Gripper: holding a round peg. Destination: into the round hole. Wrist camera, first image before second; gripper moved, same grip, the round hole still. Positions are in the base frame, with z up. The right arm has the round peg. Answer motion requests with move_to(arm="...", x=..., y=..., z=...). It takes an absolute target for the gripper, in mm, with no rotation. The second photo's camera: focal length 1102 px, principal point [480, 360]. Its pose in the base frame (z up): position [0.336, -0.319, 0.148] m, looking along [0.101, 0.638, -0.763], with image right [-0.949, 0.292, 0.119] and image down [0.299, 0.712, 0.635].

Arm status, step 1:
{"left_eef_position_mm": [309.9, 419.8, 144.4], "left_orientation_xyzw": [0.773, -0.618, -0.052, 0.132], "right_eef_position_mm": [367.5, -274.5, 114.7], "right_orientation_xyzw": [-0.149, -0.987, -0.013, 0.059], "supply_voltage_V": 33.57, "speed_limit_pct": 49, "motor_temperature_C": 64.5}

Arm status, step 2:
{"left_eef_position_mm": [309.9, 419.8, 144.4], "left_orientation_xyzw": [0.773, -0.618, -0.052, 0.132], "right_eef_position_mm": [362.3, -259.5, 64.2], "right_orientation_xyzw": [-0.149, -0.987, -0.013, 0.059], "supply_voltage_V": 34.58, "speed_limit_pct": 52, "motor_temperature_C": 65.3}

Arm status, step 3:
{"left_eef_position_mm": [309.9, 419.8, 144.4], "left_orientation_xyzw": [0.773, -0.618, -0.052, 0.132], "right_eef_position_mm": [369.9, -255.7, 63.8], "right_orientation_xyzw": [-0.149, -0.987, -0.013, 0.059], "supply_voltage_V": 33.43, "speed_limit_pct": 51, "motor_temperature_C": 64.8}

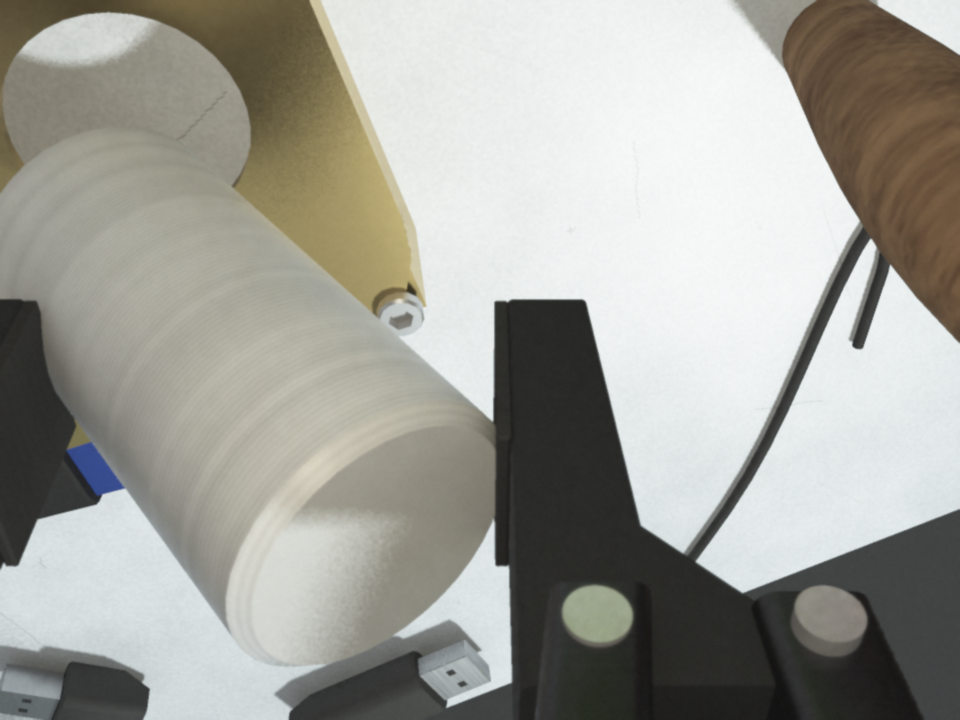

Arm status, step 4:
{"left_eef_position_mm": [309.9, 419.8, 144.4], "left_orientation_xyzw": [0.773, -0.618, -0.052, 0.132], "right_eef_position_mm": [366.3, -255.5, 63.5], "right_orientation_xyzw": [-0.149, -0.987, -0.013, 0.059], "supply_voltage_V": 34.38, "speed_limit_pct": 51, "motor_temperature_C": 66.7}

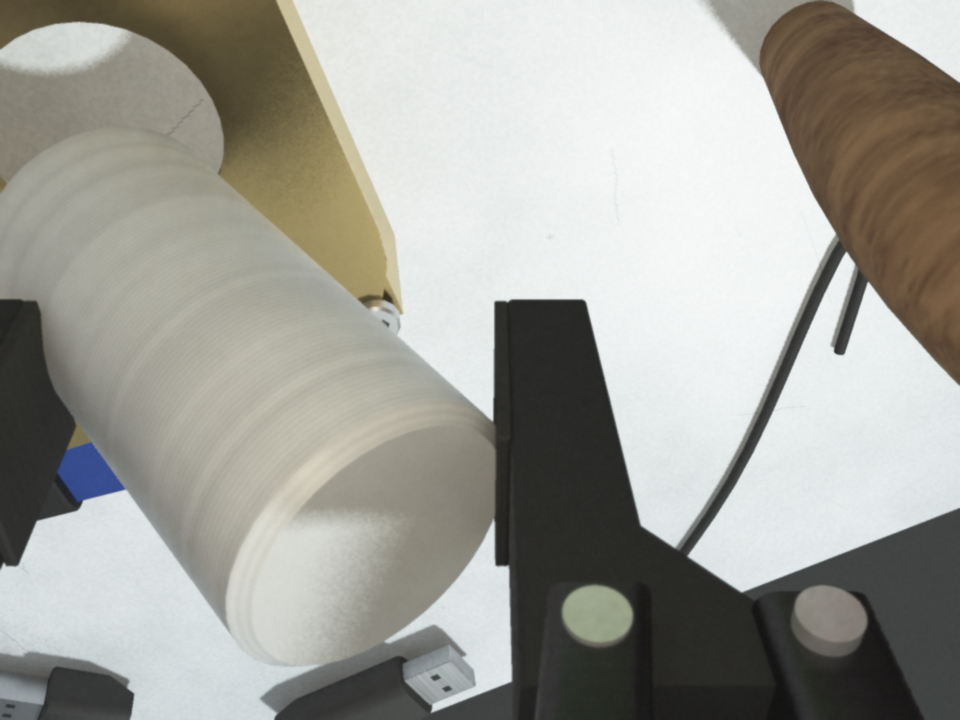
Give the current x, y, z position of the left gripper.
[309.9, 419.8, 144.4]

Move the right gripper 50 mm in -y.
move_to(arm="right", x=366.3, y=-305.5, z=63.5)
